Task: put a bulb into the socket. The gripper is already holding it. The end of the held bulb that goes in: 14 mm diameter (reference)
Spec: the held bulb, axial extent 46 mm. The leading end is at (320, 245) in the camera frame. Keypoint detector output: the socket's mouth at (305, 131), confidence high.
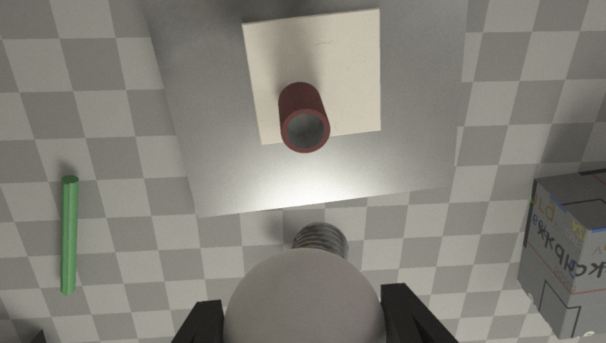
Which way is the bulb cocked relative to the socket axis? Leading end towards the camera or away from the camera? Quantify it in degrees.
12° away
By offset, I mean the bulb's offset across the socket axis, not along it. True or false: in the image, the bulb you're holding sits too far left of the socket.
True
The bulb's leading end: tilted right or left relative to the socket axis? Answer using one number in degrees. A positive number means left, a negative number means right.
-10
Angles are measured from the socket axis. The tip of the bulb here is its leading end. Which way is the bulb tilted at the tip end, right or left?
Right
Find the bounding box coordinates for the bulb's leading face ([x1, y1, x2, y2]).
[294, 221, 348, 269]
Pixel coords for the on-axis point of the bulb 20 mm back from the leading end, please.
(311, 293)
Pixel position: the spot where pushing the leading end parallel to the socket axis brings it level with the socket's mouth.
(300, 132)
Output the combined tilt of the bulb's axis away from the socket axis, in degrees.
16
